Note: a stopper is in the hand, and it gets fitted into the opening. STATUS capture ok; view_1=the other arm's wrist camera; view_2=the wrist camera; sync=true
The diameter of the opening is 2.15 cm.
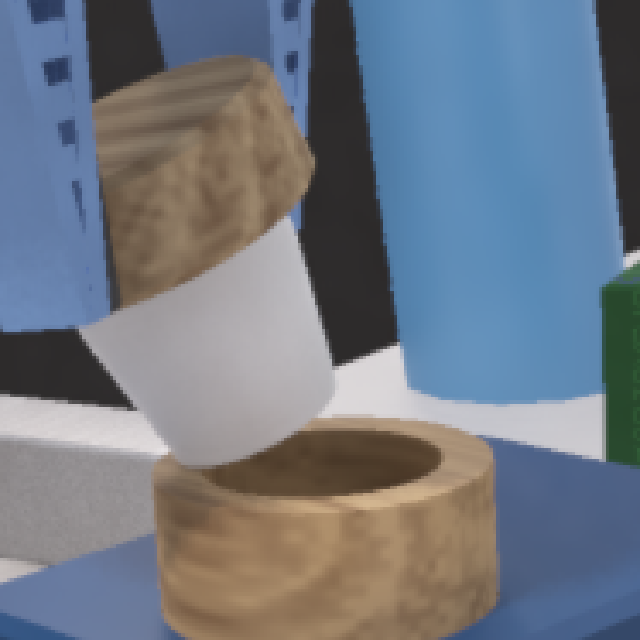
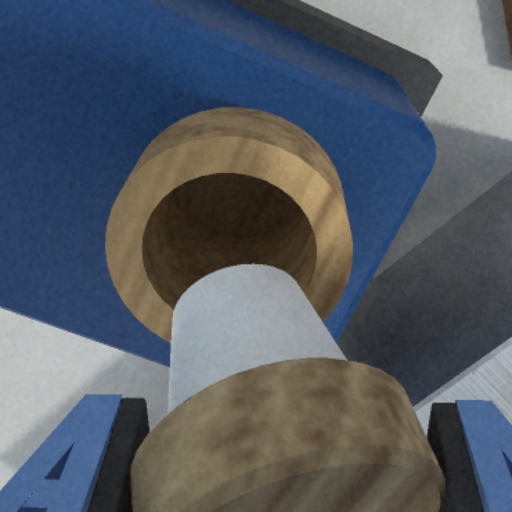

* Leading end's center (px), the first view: (255, 418)
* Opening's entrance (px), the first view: (322, 462)
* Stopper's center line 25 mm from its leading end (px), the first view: (131, 170)
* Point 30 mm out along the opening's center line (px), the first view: (303, 123)
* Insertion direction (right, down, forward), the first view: [0.06, 0.96, 0.29]
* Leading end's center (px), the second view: (238, 311)
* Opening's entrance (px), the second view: (229, 254)
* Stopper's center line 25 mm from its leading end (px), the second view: (291, 509)
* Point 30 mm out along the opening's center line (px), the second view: (203, 420)
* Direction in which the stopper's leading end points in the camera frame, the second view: [-0.27, -0.62, 0.74]
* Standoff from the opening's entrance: 0.41 cm
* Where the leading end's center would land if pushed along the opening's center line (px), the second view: (240, 294)
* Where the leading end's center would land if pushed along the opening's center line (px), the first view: (258, 462)
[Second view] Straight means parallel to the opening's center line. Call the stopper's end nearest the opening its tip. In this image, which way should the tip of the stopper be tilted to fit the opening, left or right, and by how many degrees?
Right, 17 degrees
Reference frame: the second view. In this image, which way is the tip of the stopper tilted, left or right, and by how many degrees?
Left, 17 degrees
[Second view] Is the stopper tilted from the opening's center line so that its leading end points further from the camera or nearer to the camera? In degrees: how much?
Nearer, 15°
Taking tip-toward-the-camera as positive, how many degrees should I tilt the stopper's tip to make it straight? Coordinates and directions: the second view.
-15 degrees
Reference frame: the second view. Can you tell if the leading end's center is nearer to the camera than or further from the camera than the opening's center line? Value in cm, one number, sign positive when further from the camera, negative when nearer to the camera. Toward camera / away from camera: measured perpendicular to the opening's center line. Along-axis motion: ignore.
0.54
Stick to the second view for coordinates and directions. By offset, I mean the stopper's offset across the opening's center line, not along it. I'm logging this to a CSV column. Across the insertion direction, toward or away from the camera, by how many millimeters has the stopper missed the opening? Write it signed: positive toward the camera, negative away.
-5.4
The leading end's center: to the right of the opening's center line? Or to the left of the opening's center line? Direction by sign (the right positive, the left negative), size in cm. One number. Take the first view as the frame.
-0.56
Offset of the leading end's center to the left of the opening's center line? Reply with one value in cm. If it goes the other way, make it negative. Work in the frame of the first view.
0.56
